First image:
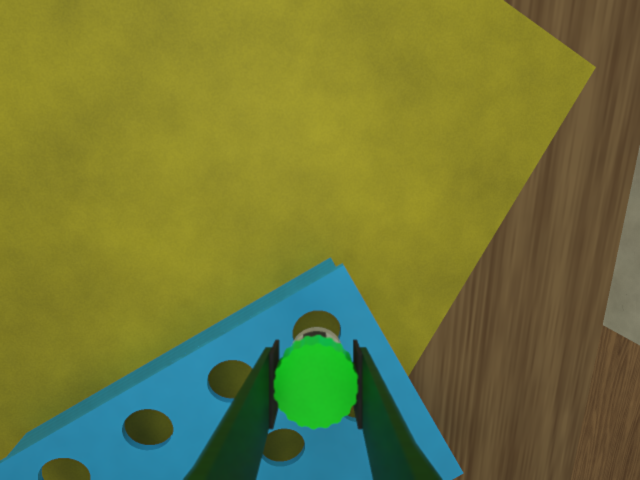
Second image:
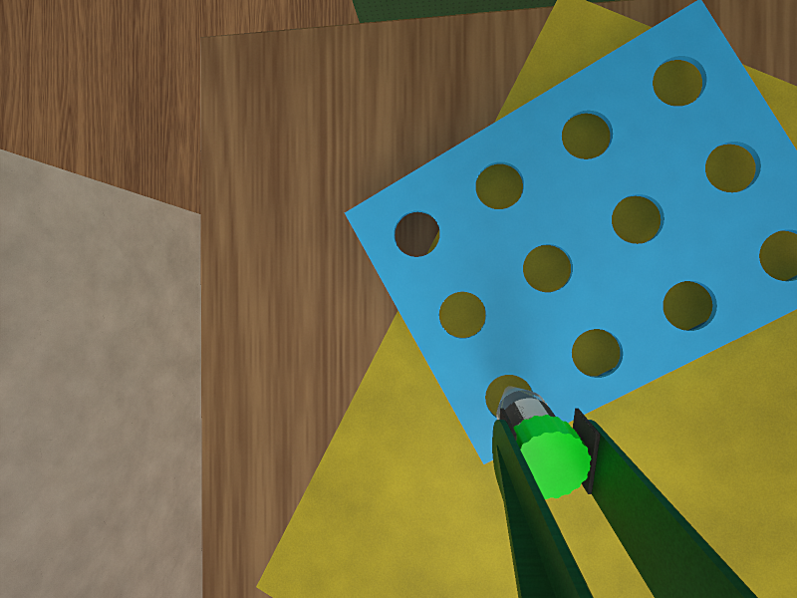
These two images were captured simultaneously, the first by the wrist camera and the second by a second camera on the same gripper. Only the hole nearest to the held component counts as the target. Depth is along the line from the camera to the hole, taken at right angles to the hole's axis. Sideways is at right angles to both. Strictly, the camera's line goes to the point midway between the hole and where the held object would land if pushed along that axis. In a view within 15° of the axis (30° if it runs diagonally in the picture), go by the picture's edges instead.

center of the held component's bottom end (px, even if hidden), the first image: (317, 340)
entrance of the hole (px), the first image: (316, 332)
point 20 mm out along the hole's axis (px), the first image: (322, 357)
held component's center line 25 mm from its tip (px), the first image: (316, 358)
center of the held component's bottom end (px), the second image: (509, 391)
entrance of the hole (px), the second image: (509, 398)
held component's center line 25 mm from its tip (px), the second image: (526, 421)
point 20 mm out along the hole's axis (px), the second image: (516, 410)
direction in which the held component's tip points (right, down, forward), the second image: [0.00, -0.26, 0.97]
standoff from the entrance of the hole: 0.9 mm
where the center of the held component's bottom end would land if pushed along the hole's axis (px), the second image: (509, 390)
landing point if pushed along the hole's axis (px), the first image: (316, 339)
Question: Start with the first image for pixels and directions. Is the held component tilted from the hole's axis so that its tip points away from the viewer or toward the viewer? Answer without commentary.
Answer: away
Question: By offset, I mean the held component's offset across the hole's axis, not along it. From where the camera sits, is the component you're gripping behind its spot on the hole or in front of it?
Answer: Behind
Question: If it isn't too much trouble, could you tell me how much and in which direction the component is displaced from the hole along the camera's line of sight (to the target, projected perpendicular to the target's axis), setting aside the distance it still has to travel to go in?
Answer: 3.4 mm away from the camera
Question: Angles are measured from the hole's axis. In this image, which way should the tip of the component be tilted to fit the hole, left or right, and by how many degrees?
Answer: Left, 4 degrees
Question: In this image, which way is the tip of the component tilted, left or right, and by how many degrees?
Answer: Right, 4 degrees
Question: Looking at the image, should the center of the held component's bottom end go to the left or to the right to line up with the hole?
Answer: right
